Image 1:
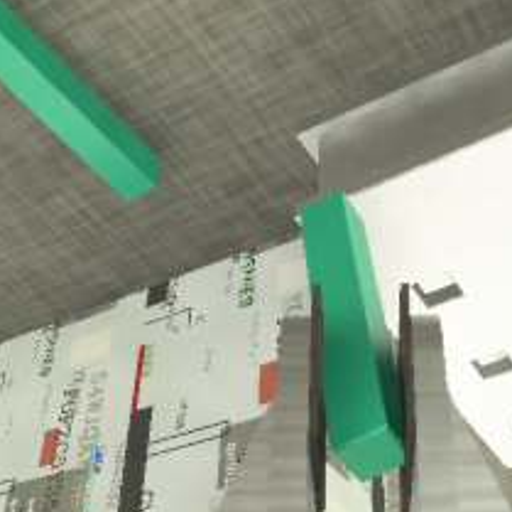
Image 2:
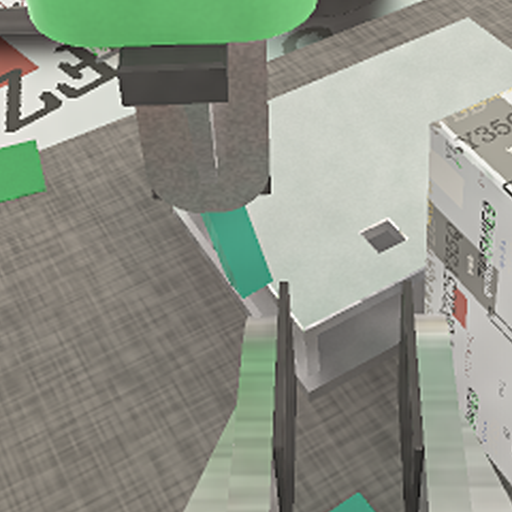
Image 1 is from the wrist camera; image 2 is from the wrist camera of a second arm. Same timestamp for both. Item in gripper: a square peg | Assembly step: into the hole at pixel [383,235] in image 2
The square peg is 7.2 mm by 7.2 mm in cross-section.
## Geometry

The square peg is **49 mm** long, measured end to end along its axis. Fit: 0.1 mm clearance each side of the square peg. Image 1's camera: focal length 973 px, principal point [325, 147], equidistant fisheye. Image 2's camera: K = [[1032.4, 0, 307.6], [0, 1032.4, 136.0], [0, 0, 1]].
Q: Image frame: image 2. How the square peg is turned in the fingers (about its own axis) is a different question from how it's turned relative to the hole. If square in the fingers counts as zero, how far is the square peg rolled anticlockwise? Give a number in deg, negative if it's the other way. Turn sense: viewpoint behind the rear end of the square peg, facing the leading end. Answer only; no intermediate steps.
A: +28
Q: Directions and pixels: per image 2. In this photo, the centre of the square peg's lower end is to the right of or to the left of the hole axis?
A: Left
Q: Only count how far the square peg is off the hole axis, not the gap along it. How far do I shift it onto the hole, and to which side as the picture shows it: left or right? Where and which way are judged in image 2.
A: 28.9 mm to the right
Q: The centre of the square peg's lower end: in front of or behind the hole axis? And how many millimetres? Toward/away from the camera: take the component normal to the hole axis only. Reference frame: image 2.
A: 18.9 mm in front
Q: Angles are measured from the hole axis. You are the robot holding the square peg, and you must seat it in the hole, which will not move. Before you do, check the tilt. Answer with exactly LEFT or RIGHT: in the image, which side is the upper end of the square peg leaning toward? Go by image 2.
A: LEFT
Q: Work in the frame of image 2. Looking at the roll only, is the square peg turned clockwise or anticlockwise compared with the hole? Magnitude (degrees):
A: 1° clockwise
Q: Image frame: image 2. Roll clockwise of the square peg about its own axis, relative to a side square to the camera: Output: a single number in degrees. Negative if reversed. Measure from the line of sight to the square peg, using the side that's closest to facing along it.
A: -13
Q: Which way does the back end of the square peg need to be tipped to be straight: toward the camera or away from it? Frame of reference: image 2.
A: The back end needs to be tipped toward the camera.
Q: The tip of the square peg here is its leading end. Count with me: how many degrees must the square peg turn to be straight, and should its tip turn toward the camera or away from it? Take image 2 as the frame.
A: 5 degrees, away from the camera.
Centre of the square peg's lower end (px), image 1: [331, 214]
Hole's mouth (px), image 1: [437, 291]
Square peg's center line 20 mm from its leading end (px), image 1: [346, 297]
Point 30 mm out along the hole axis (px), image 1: [452, 432]
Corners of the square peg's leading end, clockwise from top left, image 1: [299, 208], [340, 186], [363, 220], [322, 241]
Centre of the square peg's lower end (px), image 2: [250, 282]
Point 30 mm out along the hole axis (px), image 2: [382, 133]
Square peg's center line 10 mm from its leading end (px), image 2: [237, 246]
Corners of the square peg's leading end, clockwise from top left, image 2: [228, 281], [258, 264], [273, 282], [243, 300]
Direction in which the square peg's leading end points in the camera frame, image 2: [0.24, 0.78, 0.57]
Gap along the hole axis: 8.8 mm
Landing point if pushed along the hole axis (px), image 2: [254, 310]
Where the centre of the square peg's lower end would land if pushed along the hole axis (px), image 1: [330, 174]
